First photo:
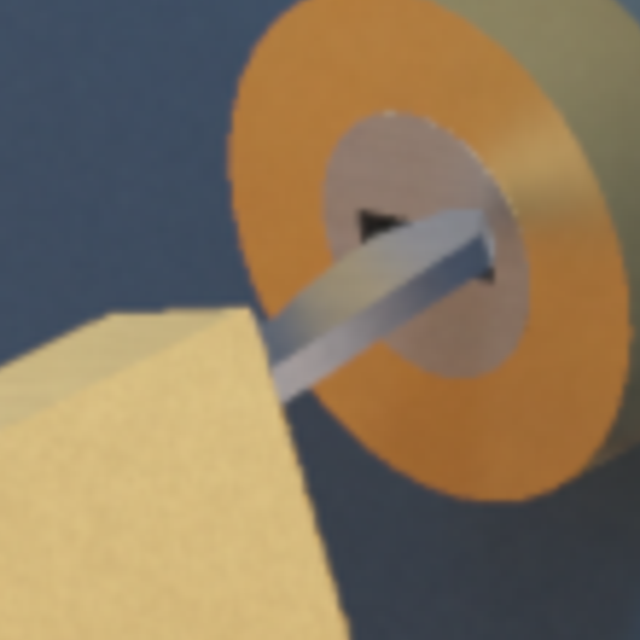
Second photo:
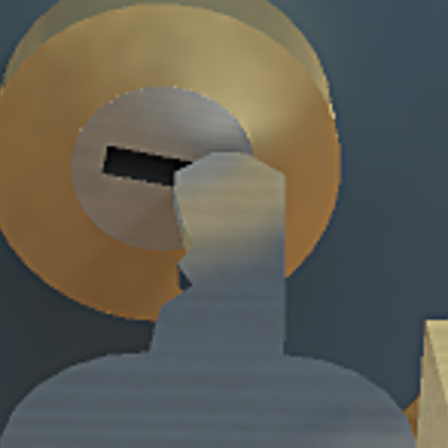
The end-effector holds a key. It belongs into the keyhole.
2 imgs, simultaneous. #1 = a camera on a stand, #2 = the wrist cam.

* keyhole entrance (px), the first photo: (426, 245)
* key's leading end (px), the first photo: (471, 225)
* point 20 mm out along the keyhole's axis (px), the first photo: (157, 379)
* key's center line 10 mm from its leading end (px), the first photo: (338, 311)
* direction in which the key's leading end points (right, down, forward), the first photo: [0.69, -0.47, 0.55]
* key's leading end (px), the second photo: (229, 162)
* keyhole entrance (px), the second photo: (163, 170)
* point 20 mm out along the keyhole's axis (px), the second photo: (155, 305)
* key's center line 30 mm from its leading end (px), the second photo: (211, 428)
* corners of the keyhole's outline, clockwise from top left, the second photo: (107, 145), (225, 167), (218, 195), (101, 173)
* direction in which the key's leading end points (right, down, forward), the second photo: [-0.01, -0.50, 0.87]
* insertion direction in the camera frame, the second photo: [-0.06, -0.40, 0.91]
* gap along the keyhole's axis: 1.3 mm
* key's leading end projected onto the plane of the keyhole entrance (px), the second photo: (228, 155)
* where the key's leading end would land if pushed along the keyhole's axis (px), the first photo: (487, 217)
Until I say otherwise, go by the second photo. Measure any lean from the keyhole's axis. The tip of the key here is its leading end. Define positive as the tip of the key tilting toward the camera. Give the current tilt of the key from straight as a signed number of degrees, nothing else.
6
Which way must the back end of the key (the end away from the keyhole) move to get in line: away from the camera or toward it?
Toward it
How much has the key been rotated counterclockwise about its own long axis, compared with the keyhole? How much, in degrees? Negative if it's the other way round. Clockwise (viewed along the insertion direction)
12
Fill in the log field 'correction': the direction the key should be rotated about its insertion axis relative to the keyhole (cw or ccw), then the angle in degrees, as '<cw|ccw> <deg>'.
cw 12
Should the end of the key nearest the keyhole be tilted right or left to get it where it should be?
left
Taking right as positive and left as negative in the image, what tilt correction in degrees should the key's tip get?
-3°
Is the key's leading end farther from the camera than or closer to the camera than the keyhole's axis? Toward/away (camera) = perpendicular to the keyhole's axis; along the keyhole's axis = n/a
closer
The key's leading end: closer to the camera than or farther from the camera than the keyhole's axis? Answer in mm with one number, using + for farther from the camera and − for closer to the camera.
-1.4
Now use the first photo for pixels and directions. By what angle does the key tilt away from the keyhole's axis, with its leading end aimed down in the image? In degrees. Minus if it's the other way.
-5
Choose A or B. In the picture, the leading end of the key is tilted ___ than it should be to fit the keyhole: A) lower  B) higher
B
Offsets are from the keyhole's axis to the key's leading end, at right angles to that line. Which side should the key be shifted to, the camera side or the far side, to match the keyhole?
The far side, 5.4 mm.
